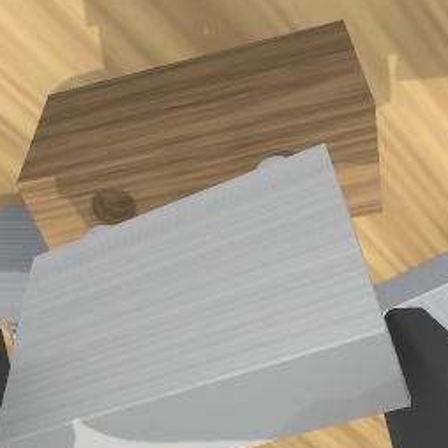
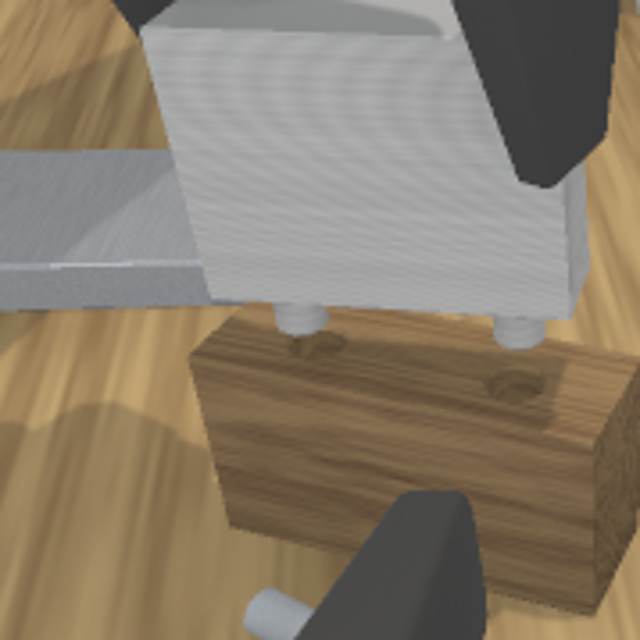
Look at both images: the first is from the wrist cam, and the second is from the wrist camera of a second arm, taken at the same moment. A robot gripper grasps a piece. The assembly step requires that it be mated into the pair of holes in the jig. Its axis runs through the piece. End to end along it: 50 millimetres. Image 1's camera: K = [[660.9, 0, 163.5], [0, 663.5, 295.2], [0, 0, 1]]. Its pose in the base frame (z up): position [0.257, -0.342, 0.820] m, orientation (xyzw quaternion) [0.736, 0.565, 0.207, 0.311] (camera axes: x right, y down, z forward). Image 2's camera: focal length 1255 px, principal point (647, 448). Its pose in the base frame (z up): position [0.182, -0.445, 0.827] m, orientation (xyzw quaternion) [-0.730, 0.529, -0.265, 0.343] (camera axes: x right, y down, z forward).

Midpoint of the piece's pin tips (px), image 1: (186, 207)
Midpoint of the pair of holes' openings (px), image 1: (196, 192)
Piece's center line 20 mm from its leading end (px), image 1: (189, 278)
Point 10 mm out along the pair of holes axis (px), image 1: (196, 223)
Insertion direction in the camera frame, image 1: [0.05, -0.69, 0.72]
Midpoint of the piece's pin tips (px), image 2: (411, 331)
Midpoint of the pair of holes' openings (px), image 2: (414, 361)
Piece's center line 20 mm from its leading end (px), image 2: (393, 216)
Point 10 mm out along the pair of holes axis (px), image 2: (408, 309)
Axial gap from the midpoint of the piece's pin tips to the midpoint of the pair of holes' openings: 7.5 mm
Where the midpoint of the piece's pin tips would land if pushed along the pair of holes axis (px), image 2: (415, 370)
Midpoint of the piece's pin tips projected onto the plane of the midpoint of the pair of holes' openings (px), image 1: (187, 184)
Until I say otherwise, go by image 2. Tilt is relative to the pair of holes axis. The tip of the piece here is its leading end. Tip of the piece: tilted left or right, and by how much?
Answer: Right by 2°
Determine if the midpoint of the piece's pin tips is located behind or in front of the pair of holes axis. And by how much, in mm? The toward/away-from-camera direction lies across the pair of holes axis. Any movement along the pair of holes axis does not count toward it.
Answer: In front, 2.5 mm
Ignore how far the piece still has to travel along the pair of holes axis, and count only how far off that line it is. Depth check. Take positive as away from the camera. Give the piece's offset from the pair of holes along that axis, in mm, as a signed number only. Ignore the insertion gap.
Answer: -2.5
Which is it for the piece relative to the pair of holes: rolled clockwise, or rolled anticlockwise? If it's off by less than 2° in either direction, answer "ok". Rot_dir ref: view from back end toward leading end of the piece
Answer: Anticlockwise
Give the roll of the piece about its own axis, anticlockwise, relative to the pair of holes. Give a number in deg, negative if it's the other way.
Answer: +10
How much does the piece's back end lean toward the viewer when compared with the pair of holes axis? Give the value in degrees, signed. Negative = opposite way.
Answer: -1
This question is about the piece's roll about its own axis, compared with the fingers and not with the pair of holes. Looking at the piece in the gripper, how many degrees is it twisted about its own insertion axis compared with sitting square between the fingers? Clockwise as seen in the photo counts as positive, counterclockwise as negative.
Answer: -23°
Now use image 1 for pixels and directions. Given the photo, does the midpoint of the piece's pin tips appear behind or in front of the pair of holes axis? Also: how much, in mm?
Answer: In front, 1.8 mm
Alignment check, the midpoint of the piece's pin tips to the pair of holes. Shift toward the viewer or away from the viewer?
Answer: Away
